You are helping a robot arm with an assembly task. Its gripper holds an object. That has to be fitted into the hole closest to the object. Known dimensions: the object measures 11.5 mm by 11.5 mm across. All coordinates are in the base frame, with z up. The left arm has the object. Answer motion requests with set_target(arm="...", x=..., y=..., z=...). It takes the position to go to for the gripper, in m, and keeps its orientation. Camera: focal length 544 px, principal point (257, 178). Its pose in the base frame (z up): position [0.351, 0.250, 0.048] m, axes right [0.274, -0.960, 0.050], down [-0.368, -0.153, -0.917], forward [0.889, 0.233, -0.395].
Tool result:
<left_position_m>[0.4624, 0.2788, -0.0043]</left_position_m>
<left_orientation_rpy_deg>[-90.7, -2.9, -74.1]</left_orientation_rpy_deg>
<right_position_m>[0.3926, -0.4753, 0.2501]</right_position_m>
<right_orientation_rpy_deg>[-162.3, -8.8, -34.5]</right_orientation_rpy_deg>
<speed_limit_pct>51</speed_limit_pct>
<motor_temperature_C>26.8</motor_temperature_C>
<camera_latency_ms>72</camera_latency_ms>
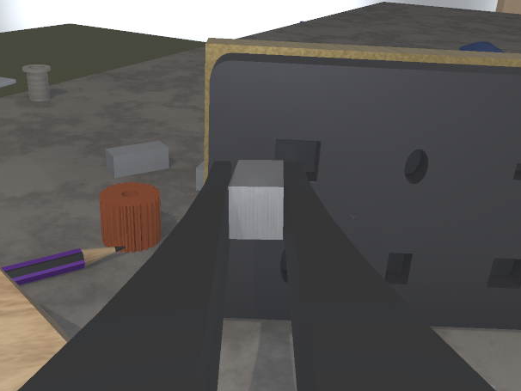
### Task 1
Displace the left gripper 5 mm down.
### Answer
set_target(arm="left", x=0.4624, y=0.2788, z=-0.0093)
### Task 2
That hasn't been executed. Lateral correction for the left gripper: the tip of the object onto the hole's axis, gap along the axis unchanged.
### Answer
set_target(arm="left", x=0.4651, y=0.2694, z=-0.0011)
